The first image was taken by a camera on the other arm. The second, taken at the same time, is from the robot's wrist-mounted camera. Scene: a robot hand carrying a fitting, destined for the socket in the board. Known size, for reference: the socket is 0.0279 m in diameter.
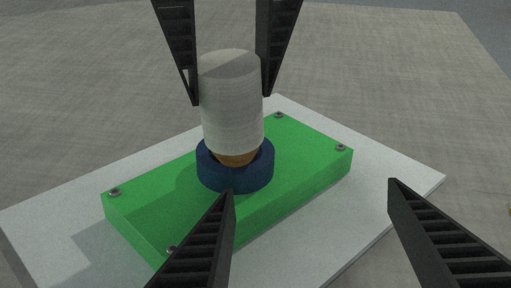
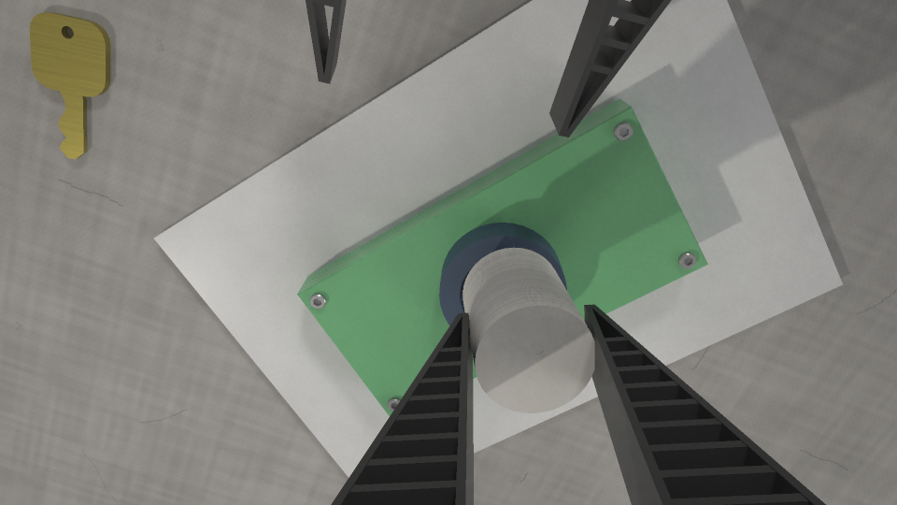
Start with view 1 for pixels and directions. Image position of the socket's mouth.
(235, 150)
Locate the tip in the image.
(236, 156)
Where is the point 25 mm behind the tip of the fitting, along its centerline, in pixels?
(232, 114)
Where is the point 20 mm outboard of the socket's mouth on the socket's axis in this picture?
(235, 116)
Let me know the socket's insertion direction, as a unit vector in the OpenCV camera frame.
[-0.02, 0.83, 0.56]
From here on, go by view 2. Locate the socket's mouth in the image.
(502, 295)
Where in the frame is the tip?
(506, 278)
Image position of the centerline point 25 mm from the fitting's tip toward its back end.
(518, 312)
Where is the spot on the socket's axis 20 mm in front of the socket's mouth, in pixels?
(506, 326)
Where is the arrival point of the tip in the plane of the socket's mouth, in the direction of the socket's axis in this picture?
(505, 277)
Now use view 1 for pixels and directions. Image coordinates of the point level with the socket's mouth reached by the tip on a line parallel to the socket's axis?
(236, 157)
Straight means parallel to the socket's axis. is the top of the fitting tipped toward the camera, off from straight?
yes
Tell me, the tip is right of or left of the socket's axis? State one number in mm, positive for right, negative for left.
0
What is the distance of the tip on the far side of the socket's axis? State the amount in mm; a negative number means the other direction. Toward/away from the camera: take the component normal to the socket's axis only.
-7
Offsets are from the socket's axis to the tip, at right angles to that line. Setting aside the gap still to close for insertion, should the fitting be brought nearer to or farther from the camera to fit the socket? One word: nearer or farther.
farther
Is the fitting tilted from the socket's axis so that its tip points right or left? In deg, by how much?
right, 4.5°
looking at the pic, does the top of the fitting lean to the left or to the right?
left
